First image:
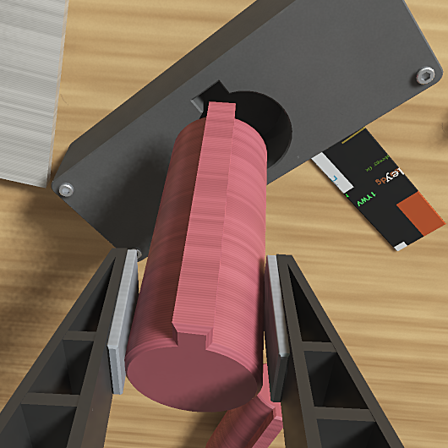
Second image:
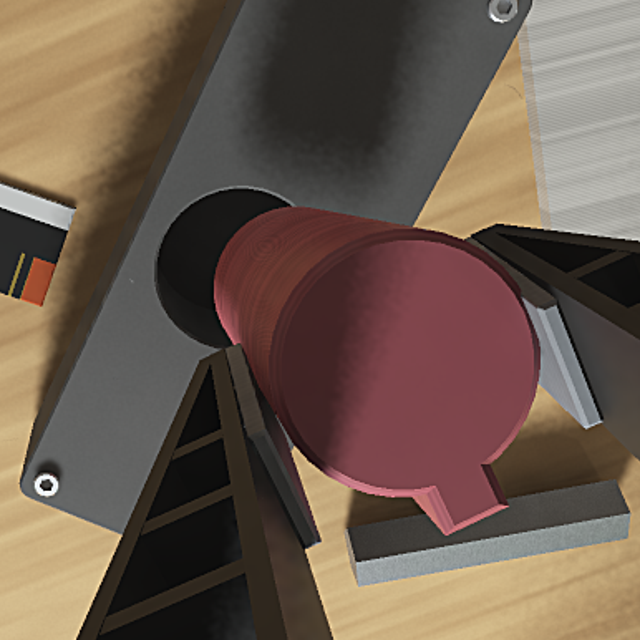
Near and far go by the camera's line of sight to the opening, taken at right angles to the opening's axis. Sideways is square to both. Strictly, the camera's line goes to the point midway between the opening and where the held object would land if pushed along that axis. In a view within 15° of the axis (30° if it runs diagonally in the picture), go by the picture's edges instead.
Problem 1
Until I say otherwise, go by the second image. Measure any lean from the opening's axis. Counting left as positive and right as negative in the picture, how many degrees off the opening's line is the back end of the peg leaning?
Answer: -4.3°

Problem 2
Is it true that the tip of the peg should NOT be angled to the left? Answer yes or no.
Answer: yes

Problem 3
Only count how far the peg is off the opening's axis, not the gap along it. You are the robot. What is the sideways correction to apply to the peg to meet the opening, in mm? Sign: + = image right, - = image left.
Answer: -8.3 mm

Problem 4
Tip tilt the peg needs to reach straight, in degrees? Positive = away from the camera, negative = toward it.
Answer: -8.7°

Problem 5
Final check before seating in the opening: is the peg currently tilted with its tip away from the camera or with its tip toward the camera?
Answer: It is tilted with its tip 8.7° away from the camera.

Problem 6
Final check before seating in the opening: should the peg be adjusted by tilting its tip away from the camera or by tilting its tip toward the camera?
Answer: It should be adjusted by tilting its tip 8.7° toward the camera.

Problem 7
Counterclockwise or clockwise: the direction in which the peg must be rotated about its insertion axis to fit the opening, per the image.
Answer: counterclockwise
